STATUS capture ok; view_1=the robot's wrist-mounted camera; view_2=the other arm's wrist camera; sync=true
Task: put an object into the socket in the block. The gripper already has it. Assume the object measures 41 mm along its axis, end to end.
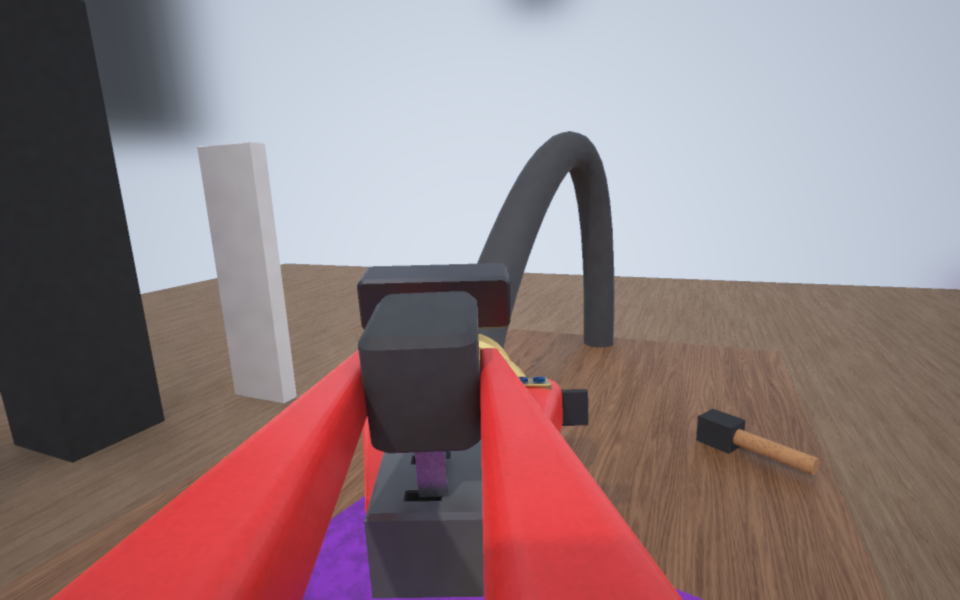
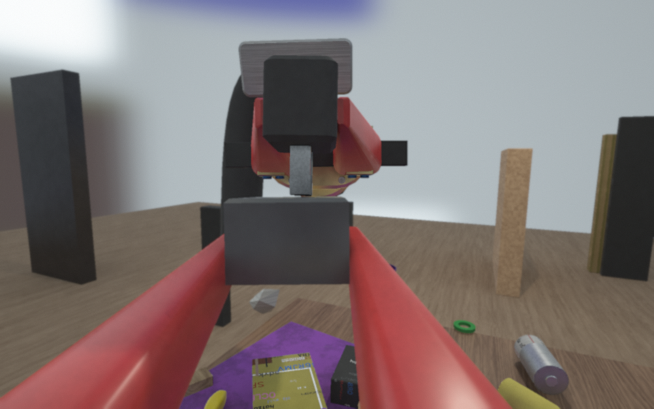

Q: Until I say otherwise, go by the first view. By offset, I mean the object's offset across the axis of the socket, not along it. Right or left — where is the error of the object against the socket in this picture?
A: Right

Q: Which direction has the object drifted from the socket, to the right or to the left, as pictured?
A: It has drifted to the right.

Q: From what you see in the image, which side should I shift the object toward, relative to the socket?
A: The left

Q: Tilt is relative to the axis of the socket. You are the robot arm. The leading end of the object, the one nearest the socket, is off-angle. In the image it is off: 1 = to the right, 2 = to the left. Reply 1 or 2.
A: 1

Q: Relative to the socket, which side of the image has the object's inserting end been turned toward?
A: Right

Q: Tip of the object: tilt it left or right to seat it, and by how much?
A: Left by 2°
